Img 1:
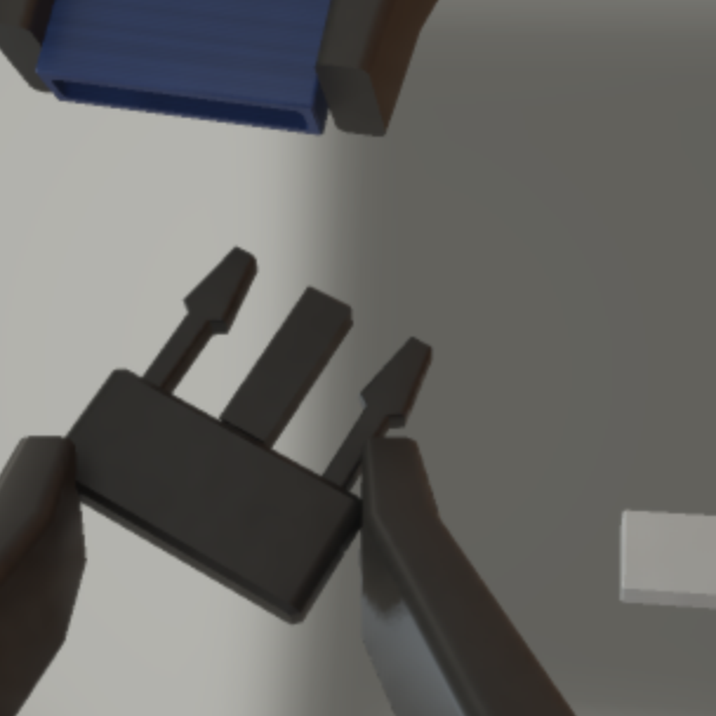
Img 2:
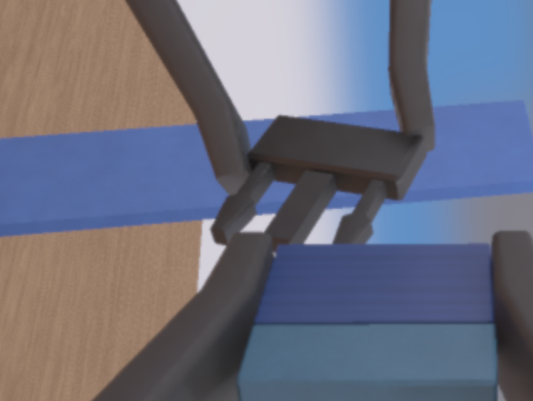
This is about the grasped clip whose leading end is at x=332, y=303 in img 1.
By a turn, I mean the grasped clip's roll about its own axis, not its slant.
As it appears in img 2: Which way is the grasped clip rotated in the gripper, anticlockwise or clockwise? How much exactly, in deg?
Clockwise, 3.5°
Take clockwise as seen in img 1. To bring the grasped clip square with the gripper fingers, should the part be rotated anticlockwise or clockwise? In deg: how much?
Clockwise, 3.5°
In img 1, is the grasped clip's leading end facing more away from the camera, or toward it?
Away
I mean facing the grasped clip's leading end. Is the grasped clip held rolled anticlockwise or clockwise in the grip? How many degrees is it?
Clockwise, 3.5°
